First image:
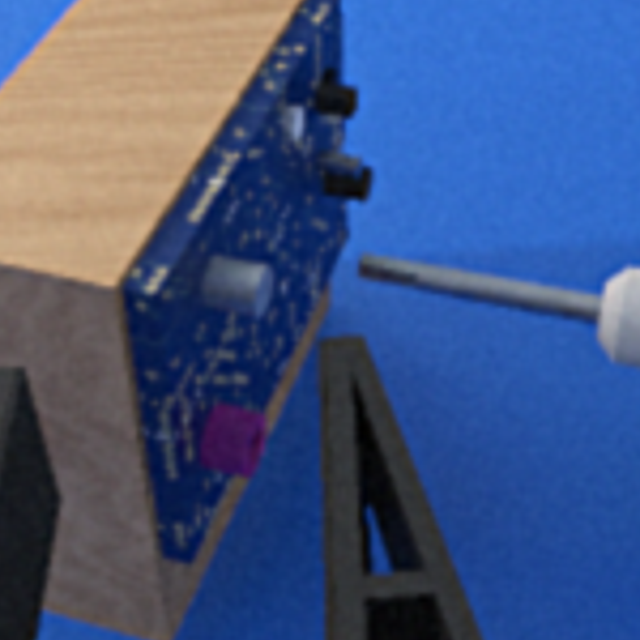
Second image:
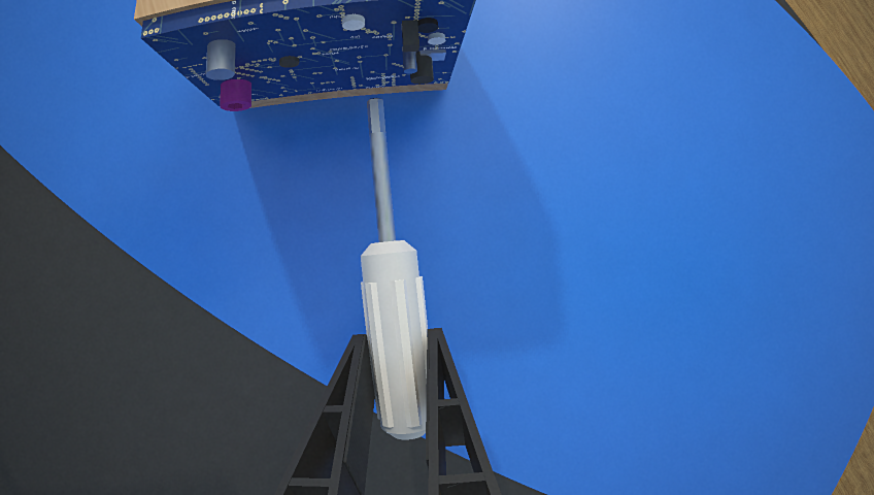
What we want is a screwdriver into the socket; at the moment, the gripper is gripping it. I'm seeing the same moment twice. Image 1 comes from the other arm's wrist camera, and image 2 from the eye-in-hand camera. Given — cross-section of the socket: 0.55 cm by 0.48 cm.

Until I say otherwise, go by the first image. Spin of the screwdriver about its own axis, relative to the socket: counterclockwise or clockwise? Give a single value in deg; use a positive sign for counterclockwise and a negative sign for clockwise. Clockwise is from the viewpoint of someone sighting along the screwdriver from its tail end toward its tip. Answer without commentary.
8

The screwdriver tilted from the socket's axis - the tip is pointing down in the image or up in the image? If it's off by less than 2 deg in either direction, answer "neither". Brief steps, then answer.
Tip at (360, 265)
30 mm back along its center line: (542, 300)
If it were straight, that would be at (541, 301)
The difference has a component of 1.9 px up in the image
At about 6.35 px/mm, that's 1.9 / 6.35 = 0.3 mm
Its tail end leans asin(0.3 / 30) = 1° that way, so its tip points down in the image
Final answer: neither

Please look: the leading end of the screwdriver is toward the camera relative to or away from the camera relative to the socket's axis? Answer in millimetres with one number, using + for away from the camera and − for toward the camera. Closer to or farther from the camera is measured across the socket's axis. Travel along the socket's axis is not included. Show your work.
The first image: tip at (360, 265), socket at (255, 446)
The second image: tip at (374, 100), socket at (235, 106)
Let g be the gap along the axis, d the offset away from the first image's camera, and s the offset downward in the first image
s ≈ -30.1 mm
In the first image it looks 9.9 mm out along the axis: 0.96 g + 0.27 d + 0.02 s = 9.9
In the second image it looks 38.0 mm across the axis (right is positive): 0.88 d - 0.47 s = 38.0
Solving: g = 3.3 mm, d = 27.1 mm
Final answer: 27.1

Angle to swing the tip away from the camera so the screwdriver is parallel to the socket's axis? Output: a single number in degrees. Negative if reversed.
1
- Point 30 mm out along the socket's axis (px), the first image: (458, 495)
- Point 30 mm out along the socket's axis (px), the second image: (238, 209)
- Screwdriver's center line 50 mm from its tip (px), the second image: (391, 281)
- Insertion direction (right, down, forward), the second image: [-0.09, -1.00, 0.01]
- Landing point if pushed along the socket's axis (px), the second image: (374, 89)
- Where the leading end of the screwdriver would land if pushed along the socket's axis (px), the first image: (341, 261)
